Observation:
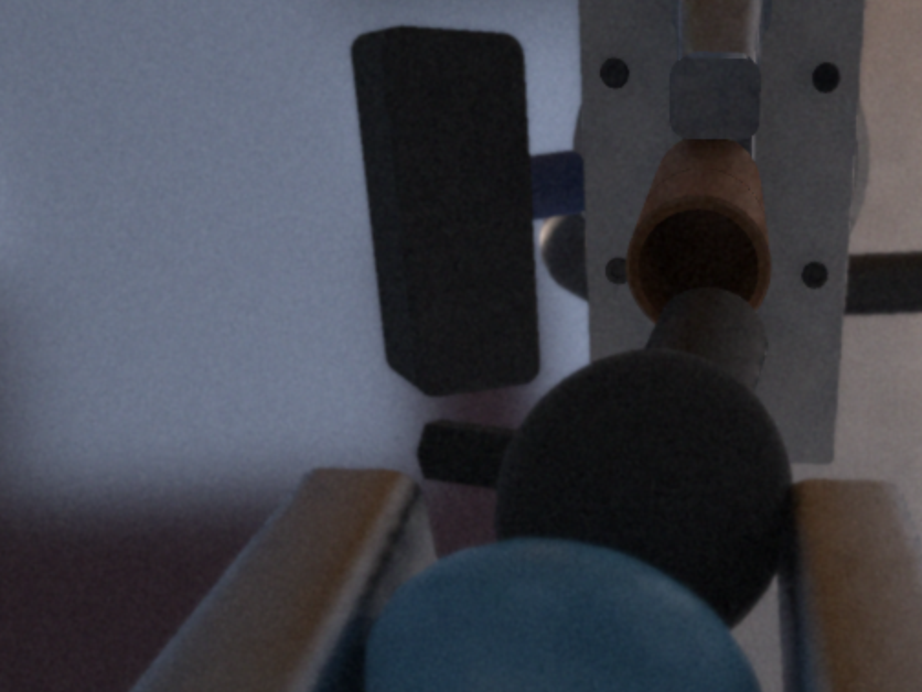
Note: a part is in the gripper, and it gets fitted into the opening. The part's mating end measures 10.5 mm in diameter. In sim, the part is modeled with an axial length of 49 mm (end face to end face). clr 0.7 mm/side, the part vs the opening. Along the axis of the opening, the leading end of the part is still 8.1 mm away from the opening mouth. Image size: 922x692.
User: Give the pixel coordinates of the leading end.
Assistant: (713, 334)
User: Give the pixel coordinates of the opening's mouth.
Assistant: (698, 270)
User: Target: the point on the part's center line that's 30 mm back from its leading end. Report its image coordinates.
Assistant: (619, 574)
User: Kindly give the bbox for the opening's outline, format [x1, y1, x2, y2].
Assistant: [638, 209, 758, 327]
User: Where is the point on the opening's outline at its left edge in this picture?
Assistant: (638, 265)
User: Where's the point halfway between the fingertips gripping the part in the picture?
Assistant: (604, 533)
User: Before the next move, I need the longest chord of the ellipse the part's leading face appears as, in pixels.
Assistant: 107 px
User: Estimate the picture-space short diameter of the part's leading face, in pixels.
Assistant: 86 px
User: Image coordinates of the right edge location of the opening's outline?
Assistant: (758, 275)
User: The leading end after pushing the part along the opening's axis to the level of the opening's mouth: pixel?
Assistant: (715, 306)
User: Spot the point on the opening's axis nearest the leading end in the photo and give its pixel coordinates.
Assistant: (695, 295)
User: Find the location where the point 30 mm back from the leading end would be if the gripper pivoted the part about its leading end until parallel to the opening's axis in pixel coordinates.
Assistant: (705, 493)
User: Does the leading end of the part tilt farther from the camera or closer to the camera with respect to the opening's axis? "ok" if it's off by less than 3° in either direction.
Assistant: closer
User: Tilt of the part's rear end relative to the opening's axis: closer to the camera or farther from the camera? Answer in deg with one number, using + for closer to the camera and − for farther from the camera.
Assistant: -16
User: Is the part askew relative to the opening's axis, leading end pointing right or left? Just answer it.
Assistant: right
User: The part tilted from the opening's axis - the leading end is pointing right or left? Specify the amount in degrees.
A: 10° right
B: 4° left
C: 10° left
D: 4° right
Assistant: A
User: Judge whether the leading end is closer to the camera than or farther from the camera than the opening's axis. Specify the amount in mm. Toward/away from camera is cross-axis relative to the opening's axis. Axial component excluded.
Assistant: farther, 3.5 mm
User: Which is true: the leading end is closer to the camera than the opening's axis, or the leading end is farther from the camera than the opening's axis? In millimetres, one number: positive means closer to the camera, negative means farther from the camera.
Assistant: -3.5
